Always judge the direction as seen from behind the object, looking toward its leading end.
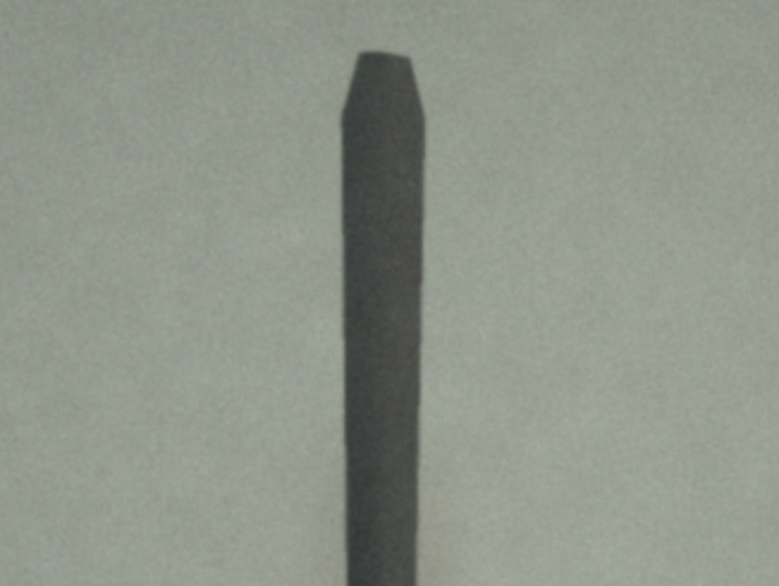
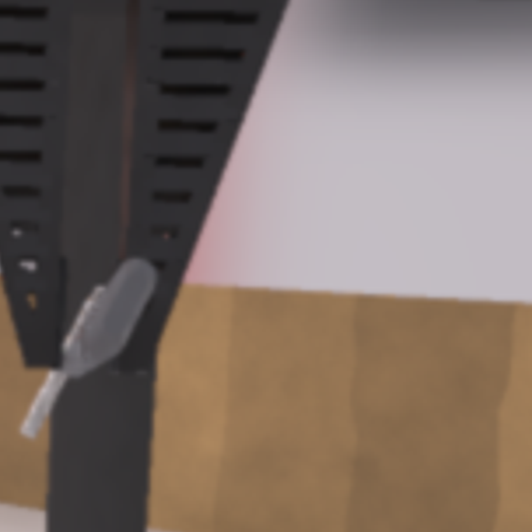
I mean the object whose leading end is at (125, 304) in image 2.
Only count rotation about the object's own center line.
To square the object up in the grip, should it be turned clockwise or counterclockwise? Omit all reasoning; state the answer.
Clockwise
